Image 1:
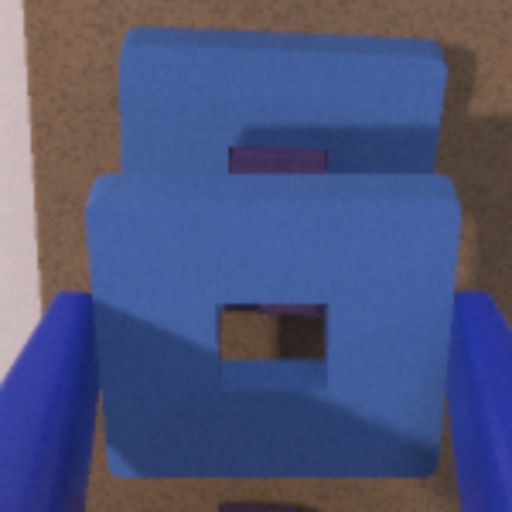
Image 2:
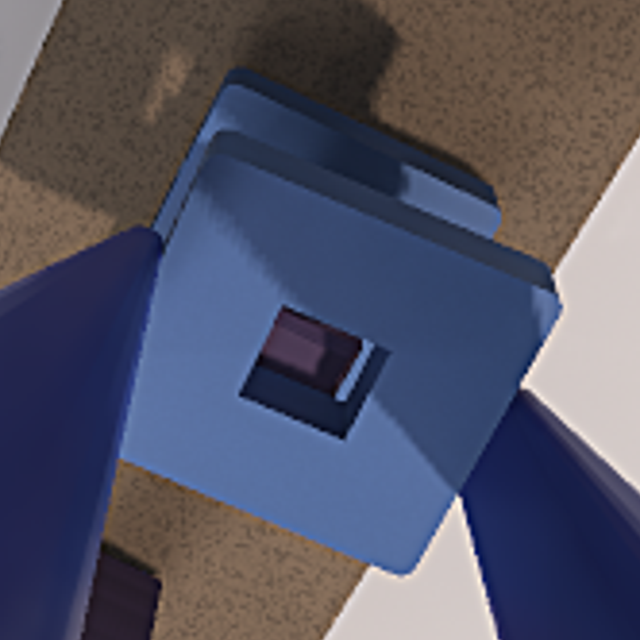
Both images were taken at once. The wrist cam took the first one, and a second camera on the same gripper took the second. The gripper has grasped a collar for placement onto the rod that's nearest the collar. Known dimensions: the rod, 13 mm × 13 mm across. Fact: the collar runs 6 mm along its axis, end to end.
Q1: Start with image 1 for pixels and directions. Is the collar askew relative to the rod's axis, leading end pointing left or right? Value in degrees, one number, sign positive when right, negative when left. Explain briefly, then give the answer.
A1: Leading end at (273, 318)
10 mm back along its center line: (273, 370)
If it were straight, that would be at (273, 370)
The difference has a component of 0.0 px right
At about 8.31 px/mm, that's 0.0 / 8.31 = 0.0 mm
Its tail end leans asin(0.0 / 10) = 0° that way
=> 0
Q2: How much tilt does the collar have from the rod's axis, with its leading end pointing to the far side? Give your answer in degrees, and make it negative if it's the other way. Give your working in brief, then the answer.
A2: If it were straight, the collar would be seen about 38° from end-on
It's seen about 38° from end-on
Its tail end leans 38 - 38 = 0°
=> 0
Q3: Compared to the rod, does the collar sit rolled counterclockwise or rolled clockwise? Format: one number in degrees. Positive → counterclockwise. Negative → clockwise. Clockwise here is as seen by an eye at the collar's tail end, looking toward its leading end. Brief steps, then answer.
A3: Across its leading end, its midline runs from (103, 318) to (443, 318)
Matched to the rod, that would run from (102, 312) to (442, 325)
So it's rolled about 3° counterclockwise
=> 3
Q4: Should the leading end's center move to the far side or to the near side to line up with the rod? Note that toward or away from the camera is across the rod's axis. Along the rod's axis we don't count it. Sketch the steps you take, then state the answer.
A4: Image 1: leading end at (273, 318), rod at (276, 278)
Image 2: leading end at (315, 337), rod at (293, 373)
Let g be the gap along the axis, d the offset away from image 1's camera, and s the offset to the right in image 1
s ≈ -0.5 mm
In image 1 it looks 5.1 mm out along the axis: 0.59 g + 0.81 d = 5.1
In image 2 it looks -4.1 mm out along the axis: 0.65 g - 0.72 d - 0.25 s = -4.1
Solving: g = 0.3 mm, d = 6.1 mm
=> Near side
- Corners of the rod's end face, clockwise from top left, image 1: (236, 242), (320, 246), (315, 313), (233, 310)
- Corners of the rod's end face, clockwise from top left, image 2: (273, 323), (349, 359), (312, 422), (238, 386)
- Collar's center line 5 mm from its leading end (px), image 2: (314, 367)
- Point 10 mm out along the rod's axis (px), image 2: (288, 437)
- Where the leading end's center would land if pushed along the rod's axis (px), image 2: (315, 336)
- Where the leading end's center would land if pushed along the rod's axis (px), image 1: (273, 317)
